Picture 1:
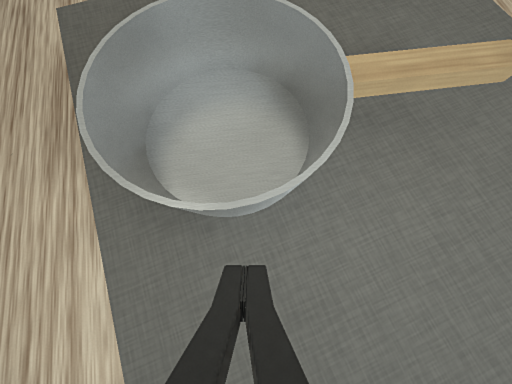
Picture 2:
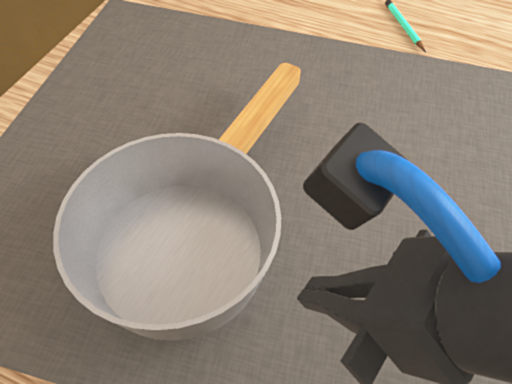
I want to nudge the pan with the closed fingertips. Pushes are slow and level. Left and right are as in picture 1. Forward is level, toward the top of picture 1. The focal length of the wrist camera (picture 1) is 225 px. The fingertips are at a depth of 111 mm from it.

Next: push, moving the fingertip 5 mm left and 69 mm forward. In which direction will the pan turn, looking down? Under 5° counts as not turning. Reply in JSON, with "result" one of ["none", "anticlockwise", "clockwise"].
{"result": "none"}

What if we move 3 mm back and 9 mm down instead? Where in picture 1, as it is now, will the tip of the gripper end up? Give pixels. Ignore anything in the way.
[246, 279]

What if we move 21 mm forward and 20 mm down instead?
[247, 235]

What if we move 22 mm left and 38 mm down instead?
[214, 272]

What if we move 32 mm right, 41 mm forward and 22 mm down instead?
[297, 205]

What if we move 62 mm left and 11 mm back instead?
[113, 299]

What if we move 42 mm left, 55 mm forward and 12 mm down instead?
[180, 178]

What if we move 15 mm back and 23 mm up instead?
[241, 317]
